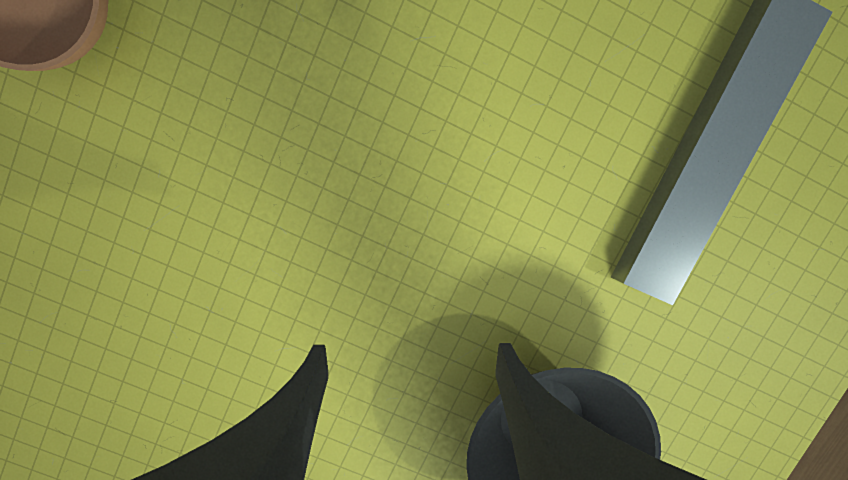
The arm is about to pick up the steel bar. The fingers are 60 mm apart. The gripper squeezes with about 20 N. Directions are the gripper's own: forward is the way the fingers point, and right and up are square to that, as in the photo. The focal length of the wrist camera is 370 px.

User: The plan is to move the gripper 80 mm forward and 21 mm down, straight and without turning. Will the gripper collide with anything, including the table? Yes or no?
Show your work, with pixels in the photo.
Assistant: Path of the gripper's tip: [412, 359] to [412, 291]
Height above the table: 120 mm to 37 mm
Nothing is in the way.
Answer: No

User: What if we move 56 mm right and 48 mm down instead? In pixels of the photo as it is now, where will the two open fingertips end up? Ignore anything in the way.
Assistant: [477, 450] and [622, 448]

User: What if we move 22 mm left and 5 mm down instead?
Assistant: [267, 372] and [436, 370]

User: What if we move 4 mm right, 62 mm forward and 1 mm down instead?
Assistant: [360, 276] and [478, 276]
